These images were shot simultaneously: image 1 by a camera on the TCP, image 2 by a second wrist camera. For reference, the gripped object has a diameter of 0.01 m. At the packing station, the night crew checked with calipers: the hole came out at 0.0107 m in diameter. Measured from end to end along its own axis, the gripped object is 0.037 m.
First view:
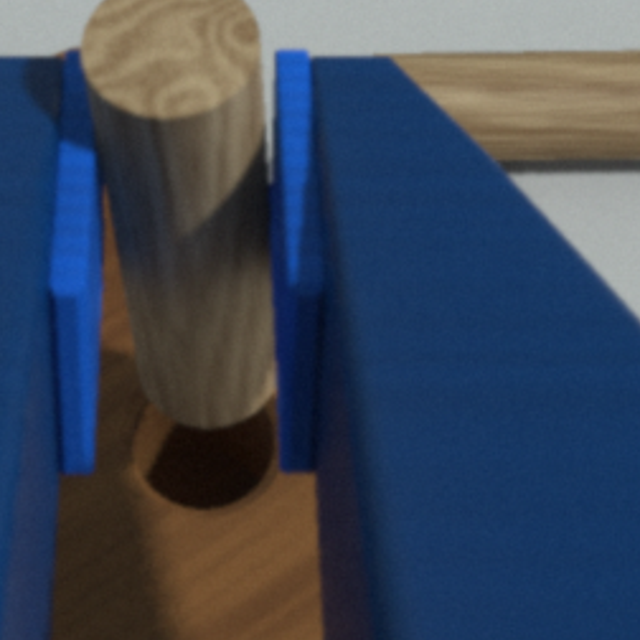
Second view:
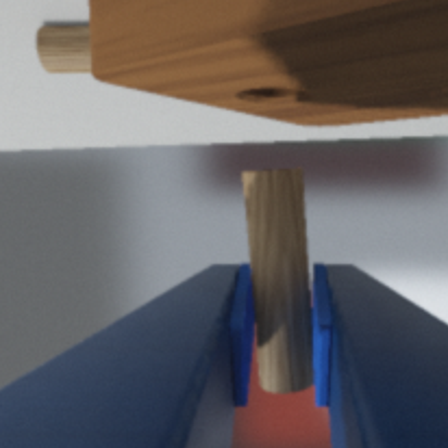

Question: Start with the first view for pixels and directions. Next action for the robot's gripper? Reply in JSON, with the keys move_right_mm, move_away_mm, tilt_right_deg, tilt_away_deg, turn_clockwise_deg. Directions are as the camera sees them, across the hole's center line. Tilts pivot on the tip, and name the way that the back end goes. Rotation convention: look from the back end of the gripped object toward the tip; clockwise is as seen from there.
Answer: {"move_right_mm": -0.3, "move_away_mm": -0.9, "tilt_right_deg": 4, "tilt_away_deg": -4, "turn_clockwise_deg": 0}
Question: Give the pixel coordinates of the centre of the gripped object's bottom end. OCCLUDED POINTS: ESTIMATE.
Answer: [209, 361]
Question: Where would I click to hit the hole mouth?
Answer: [203, 436]
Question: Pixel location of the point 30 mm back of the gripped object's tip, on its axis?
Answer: [179, 117]
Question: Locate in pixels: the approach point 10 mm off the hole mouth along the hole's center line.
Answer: [204, 383]
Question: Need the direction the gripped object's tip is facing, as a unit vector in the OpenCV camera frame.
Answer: [0.07, 0.62, 0.78]
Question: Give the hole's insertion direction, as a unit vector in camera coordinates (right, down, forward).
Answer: [0.00, 0.56, 0.83]
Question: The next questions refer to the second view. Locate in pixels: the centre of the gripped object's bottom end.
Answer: [272, 170]
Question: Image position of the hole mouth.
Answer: [274, 96]
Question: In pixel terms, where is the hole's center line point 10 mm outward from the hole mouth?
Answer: [274, 159]
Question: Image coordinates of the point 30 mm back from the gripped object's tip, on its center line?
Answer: [285, 342]
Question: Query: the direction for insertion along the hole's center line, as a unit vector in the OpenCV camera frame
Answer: [0.00, -0.99, -0.13]
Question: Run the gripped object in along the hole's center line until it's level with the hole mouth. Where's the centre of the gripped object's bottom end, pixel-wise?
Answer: [272, 97]
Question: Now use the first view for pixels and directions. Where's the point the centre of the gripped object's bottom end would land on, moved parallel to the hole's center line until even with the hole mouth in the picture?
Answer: [208, 424]
